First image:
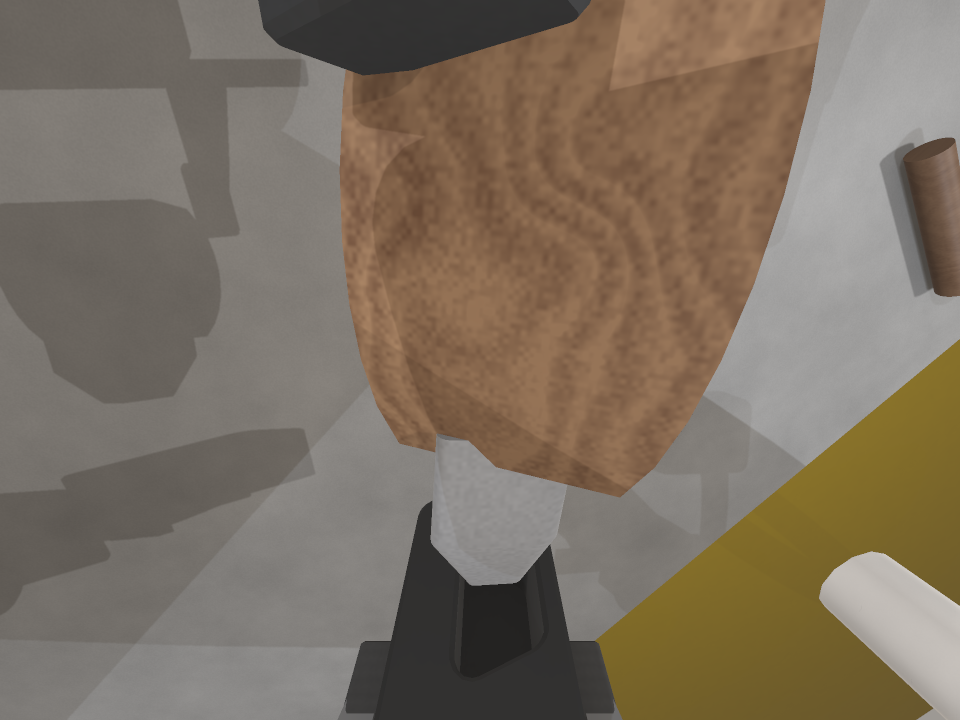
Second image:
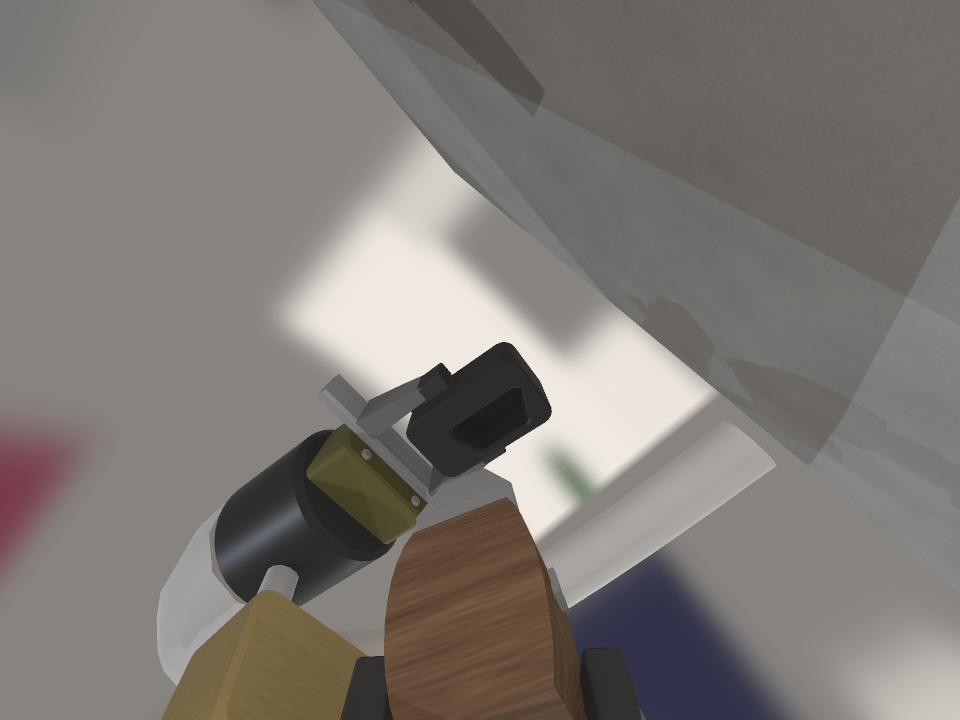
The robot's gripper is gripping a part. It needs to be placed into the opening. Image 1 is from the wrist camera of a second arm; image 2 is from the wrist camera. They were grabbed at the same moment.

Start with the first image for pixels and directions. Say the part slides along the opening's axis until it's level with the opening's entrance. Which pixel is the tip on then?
[500, 647]
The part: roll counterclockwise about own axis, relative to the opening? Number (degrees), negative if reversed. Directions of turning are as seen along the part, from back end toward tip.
-15.0
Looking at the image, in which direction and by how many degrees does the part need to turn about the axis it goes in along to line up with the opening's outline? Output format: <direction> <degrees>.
counterclockwise 15.0
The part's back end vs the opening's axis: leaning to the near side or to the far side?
far side
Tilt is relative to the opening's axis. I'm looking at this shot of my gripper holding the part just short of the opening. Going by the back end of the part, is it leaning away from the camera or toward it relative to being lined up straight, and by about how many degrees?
Away from the camera, 4.1°
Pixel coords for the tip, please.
[504, 542]
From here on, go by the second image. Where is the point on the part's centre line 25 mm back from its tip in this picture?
[473, 541]
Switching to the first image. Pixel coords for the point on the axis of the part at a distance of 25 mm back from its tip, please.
[525, 399]
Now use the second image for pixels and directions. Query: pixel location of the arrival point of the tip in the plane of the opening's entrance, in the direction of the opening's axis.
[467, 440]
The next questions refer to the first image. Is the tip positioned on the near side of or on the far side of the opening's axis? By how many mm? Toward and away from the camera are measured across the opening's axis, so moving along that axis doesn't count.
14.4 mm to the near side
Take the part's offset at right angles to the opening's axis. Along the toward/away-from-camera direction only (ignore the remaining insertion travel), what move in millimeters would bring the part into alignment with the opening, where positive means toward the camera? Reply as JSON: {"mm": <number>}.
{"mm": -14.4}
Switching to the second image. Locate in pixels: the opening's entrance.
[494, 423]
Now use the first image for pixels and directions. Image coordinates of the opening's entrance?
[498, 574]
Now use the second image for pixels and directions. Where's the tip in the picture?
[466, 483]
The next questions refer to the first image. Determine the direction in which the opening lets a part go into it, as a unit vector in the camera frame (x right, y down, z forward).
[0.00, 0.92, 0.39]
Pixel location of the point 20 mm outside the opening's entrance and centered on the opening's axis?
[500, 507]
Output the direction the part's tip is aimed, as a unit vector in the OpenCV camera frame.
[-0.09, 0.94, 0.32]
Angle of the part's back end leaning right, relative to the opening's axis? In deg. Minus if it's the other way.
+4.8
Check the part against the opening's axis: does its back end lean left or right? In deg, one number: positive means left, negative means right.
-4.8
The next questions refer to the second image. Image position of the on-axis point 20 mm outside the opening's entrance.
[497, 451]
